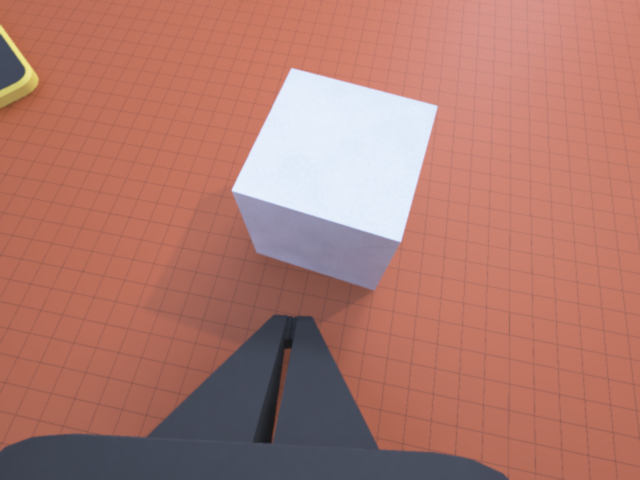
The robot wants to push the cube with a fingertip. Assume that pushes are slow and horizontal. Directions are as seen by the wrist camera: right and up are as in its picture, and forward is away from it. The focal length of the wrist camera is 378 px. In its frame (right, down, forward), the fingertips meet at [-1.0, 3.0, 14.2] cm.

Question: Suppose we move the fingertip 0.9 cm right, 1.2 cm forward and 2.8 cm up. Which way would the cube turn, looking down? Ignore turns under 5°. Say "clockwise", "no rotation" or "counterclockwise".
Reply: no rotation

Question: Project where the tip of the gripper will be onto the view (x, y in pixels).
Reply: [318, 244]

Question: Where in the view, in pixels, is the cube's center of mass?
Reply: [336, 188]

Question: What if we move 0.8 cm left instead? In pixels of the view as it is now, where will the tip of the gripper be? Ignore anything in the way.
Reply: [271, 320]

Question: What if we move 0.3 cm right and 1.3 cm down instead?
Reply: [301, 355]
